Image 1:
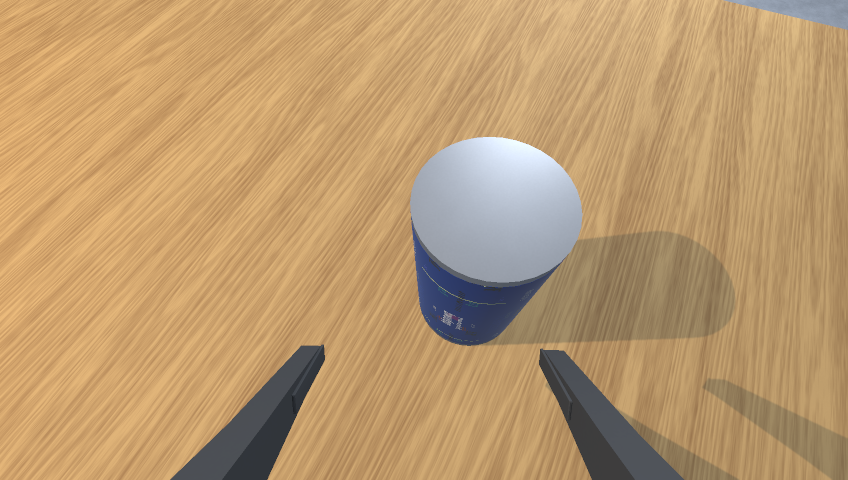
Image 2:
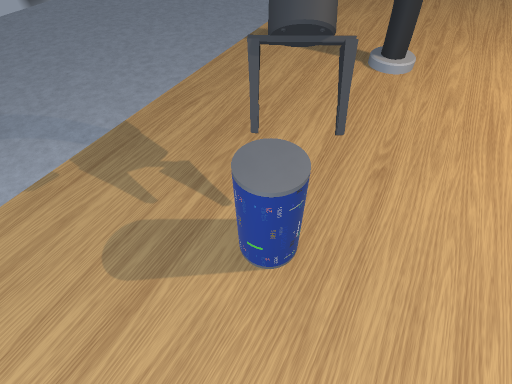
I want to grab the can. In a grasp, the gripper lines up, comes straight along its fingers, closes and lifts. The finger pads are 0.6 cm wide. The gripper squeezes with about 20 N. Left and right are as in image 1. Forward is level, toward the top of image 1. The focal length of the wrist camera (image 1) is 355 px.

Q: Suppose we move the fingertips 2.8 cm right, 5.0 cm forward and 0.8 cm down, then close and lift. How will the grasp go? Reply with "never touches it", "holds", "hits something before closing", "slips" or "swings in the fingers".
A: holds

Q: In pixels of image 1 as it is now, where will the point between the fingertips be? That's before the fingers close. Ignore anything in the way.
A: (494, 237)
